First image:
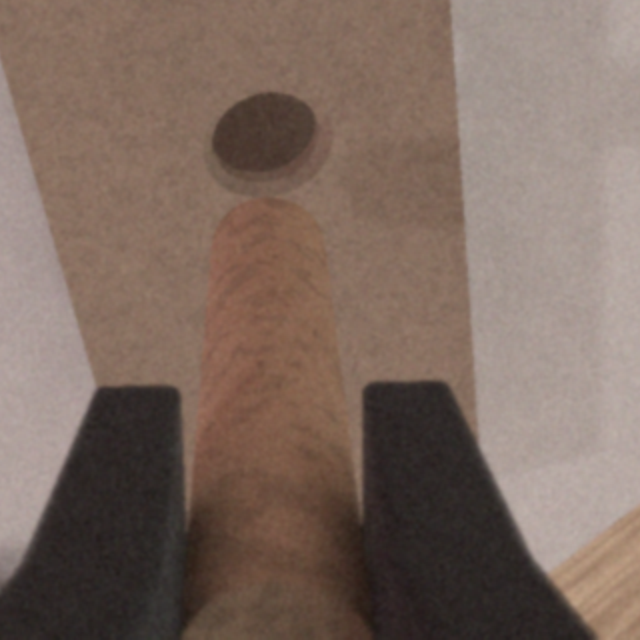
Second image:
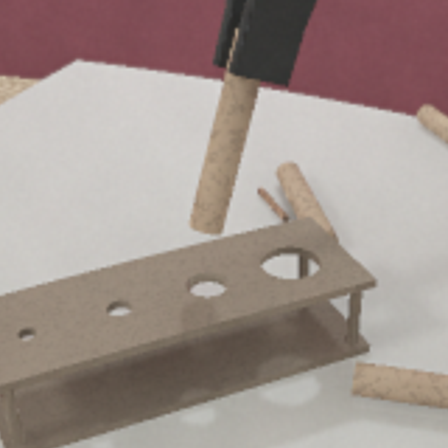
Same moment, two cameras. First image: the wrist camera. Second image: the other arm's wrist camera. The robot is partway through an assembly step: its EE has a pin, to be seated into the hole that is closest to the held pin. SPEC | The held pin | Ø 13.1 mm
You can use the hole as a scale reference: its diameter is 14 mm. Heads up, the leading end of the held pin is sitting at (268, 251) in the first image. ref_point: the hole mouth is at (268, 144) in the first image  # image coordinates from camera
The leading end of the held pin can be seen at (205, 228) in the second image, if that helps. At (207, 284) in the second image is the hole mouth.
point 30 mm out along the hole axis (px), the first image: (318, 298)
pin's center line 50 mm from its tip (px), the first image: (273, 471)
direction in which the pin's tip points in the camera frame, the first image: [0.03, -0.30, 0.95]
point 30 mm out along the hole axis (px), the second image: (205, 215)
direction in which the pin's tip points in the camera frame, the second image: [-0.24, 0.88, 0.42]
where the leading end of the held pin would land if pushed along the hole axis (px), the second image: (207, 278)
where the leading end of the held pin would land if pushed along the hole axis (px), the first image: (236, 142)
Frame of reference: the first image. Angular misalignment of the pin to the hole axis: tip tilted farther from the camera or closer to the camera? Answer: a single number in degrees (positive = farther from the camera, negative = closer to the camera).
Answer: 20.5
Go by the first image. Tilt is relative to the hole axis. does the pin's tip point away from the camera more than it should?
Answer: yes
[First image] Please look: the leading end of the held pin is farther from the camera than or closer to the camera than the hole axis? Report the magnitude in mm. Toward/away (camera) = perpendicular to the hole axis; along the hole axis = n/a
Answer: closer, 1.9 mm
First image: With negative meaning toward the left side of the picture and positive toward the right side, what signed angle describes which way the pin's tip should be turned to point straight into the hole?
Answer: -5.0°
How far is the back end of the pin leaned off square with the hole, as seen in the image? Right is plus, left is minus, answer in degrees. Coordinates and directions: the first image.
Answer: -5.0°
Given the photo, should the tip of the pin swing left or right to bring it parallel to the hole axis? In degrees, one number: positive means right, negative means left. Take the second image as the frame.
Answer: 15.5
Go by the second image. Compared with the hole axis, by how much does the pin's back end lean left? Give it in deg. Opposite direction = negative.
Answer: -15.5
